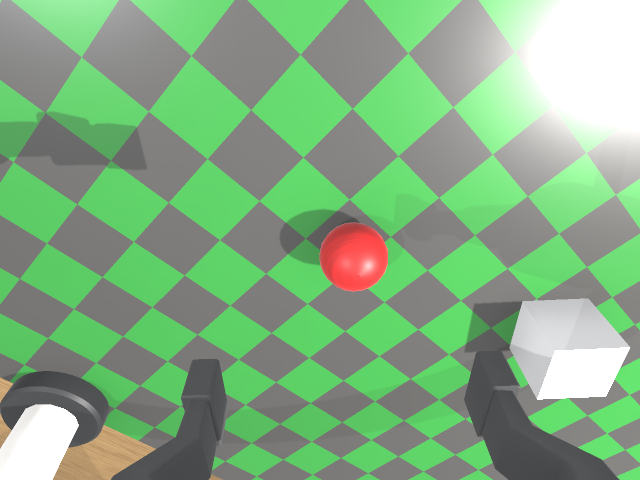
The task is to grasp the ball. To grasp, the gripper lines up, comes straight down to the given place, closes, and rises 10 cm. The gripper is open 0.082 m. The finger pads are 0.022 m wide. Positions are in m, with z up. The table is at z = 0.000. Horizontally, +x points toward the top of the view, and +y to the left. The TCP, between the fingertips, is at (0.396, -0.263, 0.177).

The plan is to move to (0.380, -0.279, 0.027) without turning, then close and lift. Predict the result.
The fingers miss it, and close on air.

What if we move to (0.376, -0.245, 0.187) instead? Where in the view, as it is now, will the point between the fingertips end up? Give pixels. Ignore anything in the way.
(294, 446)

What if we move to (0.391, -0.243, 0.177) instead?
(287, 391)

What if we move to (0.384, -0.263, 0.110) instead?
(335, 286)

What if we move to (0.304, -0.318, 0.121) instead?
(429, 407)

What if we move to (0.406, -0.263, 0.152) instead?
(342, 309)

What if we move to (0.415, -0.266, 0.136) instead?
(346, 264)

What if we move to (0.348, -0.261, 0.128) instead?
(331, 366)
